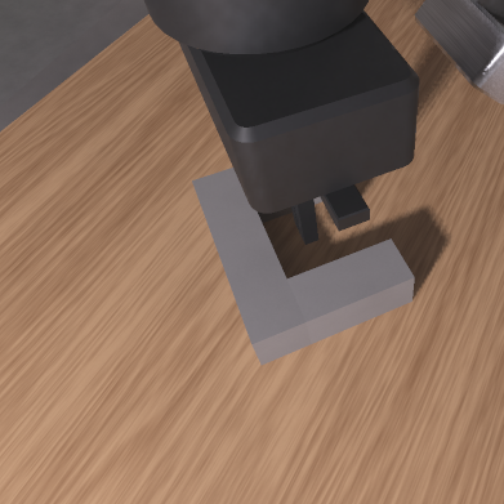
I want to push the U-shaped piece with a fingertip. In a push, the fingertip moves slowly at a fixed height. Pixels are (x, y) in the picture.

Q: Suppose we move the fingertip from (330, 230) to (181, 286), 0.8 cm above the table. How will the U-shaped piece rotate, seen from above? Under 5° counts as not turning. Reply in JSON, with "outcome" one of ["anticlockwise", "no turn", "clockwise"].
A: {"outcome": "no turn"}
